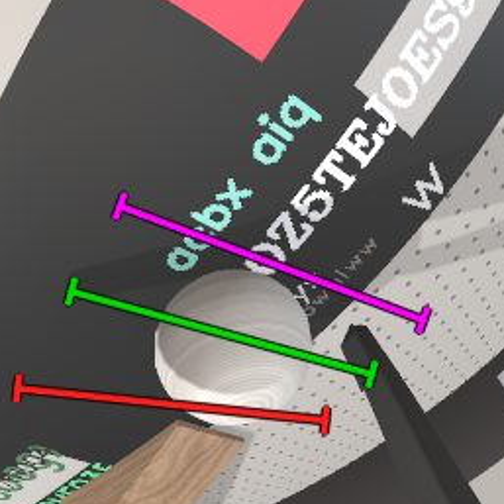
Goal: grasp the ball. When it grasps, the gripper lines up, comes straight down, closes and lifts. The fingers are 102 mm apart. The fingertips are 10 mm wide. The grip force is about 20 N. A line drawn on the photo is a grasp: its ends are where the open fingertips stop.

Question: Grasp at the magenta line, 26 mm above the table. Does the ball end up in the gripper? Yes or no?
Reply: No
